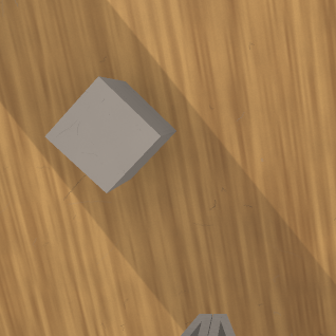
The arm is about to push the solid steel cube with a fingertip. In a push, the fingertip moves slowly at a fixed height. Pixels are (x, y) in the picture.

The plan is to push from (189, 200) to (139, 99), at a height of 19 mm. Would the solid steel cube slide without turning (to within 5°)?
No

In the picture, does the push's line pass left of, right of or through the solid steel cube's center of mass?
Right of it

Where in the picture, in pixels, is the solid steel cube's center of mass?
(116, 133)

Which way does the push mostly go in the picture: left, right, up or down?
up
